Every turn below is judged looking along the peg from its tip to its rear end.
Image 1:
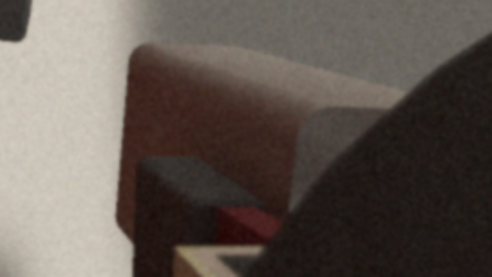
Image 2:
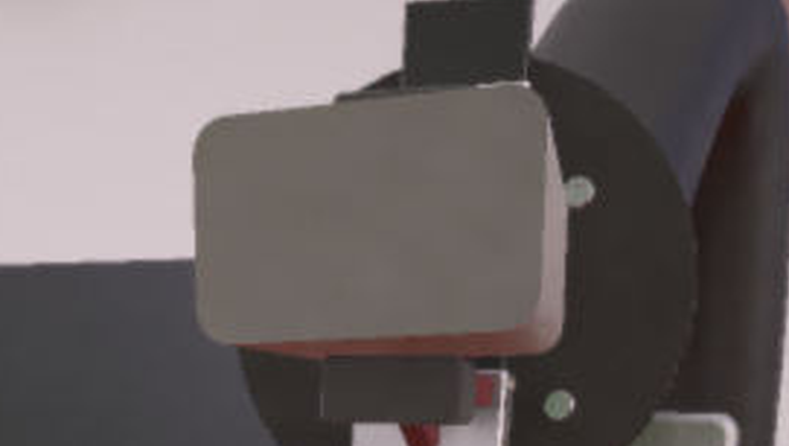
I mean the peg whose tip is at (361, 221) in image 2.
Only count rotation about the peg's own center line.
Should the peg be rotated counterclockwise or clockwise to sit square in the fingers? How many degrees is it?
Clockwise, 3°
